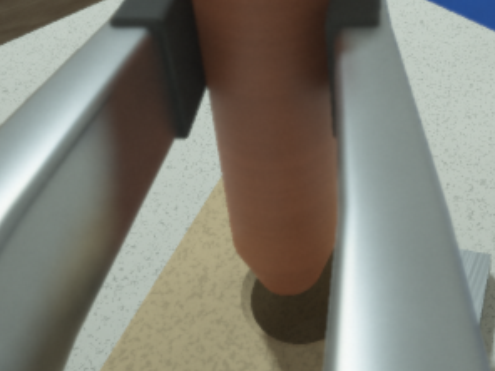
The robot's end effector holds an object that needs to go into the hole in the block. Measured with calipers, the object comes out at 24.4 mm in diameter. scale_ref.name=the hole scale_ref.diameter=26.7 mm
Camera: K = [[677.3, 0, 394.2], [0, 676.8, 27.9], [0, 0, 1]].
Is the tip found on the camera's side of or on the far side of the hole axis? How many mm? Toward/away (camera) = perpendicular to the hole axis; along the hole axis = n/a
4.3 mm to the far side

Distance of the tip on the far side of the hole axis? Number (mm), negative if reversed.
4.3

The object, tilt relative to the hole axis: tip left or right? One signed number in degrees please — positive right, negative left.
-4.2

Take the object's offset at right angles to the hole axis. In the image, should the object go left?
No

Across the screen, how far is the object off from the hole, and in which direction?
2.6 mm to the left
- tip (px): (290, 267)
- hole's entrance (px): (305, 286)
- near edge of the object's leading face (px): (295, 294)
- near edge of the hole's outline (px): (316, 336)
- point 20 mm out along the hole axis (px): (295, 230)
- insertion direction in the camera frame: [0.05, 0.82, 0.57]
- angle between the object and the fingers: 88.9°
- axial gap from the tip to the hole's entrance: 2.5 mm
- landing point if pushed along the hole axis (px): (292, 273)
